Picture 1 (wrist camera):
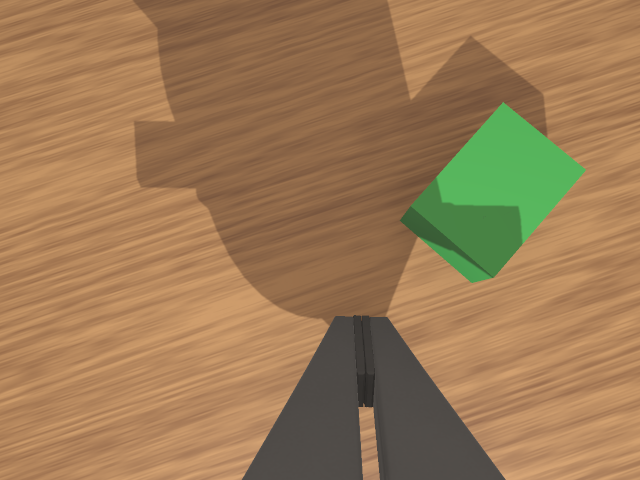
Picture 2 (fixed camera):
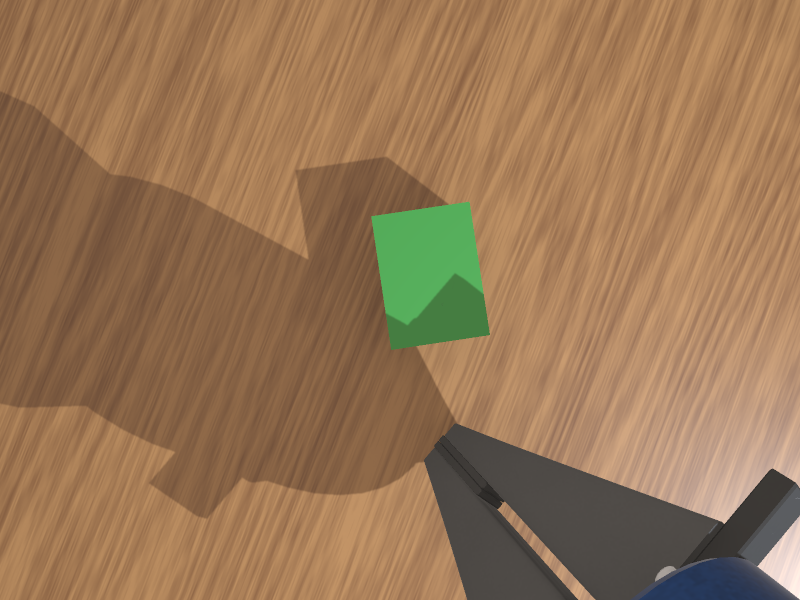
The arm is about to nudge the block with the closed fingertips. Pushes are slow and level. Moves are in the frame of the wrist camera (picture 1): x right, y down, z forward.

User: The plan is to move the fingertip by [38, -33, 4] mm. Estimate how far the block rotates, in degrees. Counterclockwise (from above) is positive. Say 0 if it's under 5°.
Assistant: 27

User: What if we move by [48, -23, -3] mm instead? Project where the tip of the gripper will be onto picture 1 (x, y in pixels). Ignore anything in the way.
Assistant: [527, 252]
